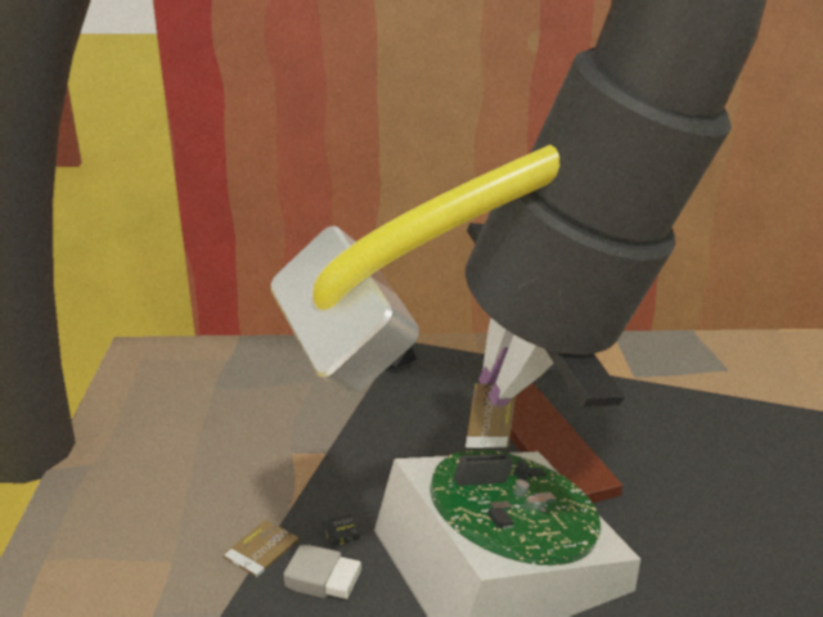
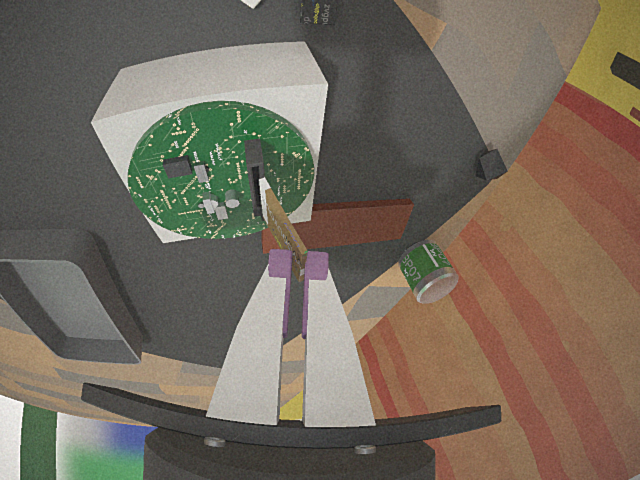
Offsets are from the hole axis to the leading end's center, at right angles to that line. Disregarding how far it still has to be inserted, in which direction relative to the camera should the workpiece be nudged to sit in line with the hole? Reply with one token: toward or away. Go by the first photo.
toward
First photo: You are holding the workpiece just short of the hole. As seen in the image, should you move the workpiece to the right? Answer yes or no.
Yes
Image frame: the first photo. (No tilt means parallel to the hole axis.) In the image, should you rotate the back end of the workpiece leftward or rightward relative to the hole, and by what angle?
Rightward, 9°
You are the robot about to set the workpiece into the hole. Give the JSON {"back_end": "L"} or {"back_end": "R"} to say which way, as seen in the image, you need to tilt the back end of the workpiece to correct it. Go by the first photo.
{"back_end": "R"}
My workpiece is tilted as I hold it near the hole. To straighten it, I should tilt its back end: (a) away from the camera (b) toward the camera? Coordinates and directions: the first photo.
b
